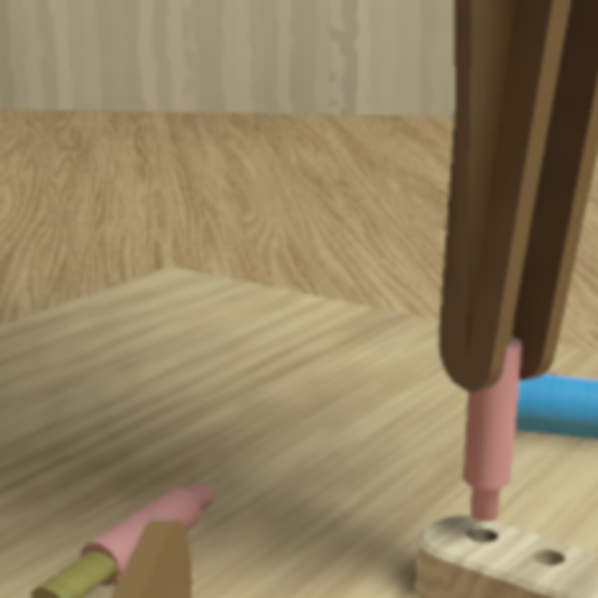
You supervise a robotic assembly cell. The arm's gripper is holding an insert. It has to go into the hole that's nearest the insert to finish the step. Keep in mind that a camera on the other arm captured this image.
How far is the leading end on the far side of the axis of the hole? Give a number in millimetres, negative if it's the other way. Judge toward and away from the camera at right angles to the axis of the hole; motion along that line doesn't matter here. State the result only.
0
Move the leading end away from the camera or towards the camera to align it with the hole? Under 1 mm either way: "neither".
neither
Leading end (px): (483, 515)
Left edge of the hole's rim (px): (466, 534)
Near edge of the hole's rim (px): (482, 542)
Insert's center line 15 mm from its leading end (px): (488, 454)
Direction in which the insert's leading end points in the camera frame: [-0.06, 0.91, 0.41]
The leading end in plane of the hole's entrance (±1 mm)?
No
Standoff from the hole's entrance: 5 mm
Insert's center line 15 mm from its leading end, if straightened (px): (488, 454)
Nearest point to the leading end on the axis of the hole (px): (484, 515)
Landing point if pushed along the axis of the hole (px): (482, 535)
